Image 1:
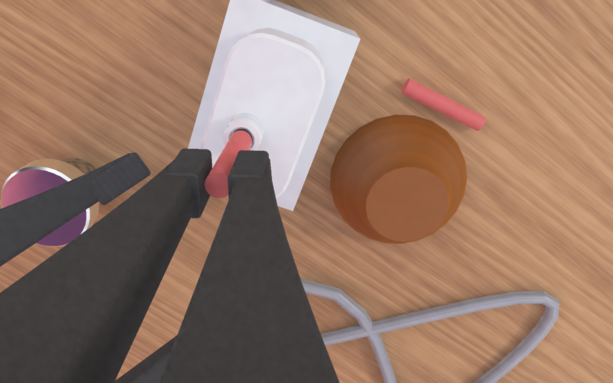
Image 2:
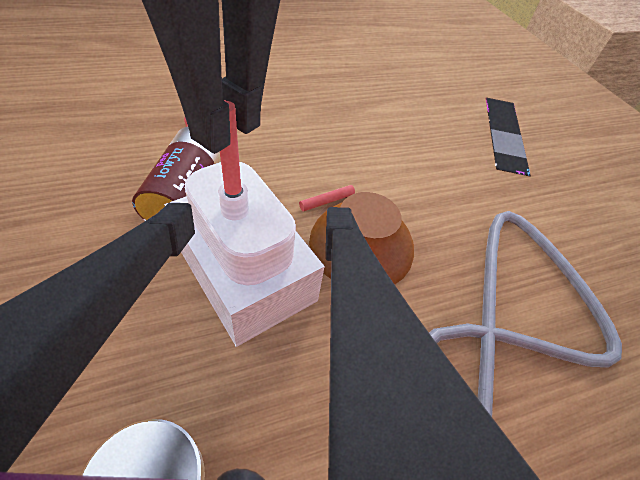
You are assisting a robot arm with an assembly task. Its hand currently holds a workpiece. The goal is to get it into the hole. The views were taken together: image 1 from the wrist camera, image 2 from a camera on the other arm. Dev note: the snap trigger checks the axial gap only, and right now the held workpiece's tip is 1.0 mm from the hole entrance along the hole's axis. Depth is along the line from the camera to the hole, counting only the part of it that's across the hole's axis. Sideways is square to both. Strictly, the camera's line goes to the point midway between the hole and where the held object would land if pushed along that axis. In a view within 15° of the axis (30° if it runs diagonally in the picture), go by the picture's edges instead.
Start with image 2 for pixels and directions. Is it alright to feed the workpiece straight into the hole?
Yes. It's lined up and straight, so guide it straight in.
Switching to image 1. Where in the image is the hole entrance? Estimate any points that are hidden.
[241, 139]
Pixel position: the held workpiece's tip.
[241, 140]
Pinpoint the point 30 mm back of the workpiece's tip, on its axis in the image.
[224, 172]
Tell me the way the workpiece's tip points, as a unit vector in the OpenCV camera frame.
[0.03, -0.38, 0.92]
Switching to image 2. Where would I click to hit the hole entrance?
[233, 190]
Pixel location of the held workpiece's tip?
[232, 189]
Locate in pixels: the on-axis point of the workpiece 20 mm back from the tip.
[229, 151]
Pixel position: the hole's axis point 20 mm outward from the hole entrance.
[229, 153]
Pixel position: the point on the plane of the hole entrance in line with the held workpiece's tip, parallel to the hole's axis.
[233, 190]
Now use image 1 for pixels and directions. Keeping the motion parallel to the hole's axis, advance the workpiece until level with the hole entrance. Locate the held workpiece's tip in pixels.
[241, 140]
